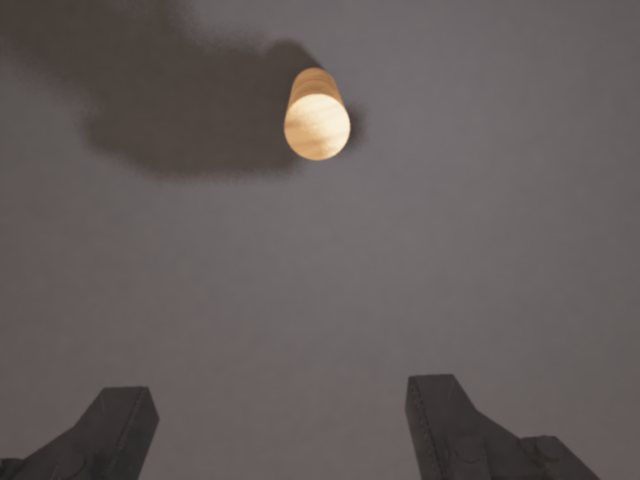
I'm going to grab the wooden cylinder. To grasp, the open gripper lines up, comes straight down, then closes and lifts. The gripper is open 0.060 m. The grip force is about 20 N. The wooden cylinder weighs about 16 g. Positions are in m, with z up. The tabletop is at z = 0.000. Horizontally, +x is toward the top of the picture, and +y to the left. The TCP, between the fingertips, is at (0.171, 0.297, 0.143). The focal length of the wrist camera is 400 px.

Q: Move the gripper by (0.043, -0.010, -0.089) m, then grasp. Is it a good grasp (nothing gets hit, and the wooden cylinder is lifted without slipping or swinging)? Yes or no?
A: Yes
